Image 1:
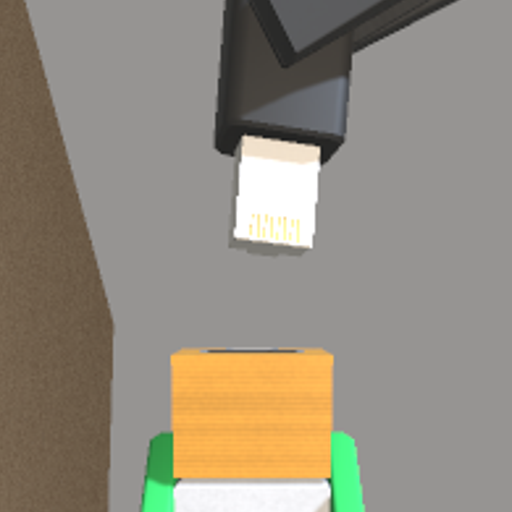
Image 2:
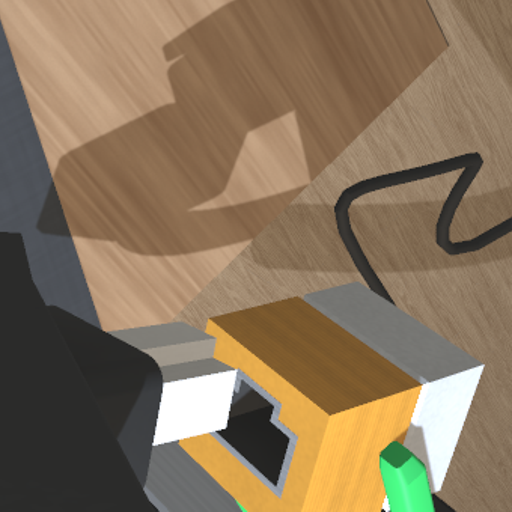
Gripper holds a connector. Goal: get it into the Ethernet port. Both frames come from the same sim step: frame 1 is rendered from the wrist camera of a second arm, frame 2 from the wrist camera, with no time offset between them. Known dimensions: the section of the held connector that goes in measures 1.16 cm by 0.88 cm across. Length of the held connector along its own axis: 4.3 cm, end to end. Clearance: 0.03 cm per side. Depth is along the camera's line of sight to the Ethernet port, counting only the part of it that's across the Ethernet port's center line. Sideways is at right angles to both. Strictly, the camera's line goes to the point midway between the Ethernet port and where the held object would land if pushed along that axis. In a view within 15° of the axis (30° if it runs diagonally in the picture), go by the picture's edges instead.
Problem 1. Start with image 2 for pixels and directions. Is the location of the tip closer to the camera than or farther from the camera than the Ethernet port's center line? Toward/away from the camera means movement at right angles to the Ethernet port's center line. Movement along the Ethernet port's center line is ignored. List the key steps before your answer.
Image 2: tip at (191, 376), Ethernet port at (247, 431)
Image 1: tip at (269, 248), Ethernet port at (252, 351)
Let g be the gap along the axis, d the offset away from image 2's camera, and s the offset downward in image 2
s ≈ -7.5 mm
In image 2 it looks 3.6 mm out along the axis: 0.76 g + 0.65 d + 0.02 s = 3.6
In image 1 it looks 15.4 mm out along the axis: 1.0 g - 0.04 d - 0.03 s = 15.4
Solving: g = 14.7 mm, d = -11.4 mm
Answer: closer
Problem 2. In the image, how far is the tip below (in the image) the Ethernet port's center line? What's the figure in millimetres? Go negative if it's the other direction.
-7.5
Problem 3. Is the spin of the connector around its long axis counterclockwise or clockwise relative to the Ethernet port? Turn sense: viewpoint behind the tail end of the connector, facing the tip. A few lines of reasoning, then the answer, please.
Across its tip, its midline runs from (184, 414) to (198, 338)
Matched to the Ethernet port, that would run from (179, 410) to (204, 342)
So it's rolled about 11° counterclockwise
Answer: counterclockwise
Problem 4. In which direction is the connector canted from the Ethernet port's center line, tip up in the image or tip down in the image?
down
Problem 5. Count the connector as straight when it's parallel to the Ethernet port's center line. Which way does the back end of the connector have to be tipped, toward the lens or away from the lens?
Away from the lens
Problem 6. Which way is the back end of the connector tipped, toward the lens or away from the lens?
Toward the lens
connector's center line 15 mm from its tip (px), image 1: (277, 147)
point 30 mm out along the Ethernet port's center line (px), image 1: (252, 120)
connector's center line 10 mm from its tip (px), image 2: (127, 388)
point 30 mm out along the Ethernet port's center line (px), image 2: (46, 496)
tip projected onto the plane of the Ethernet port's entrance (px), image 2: (288, 349)
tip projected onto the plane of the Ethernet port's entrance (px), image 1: (268, 347)
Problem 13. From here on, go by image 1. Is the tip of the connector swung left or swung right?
It's swung left.
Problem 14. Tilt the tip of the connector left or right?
Right
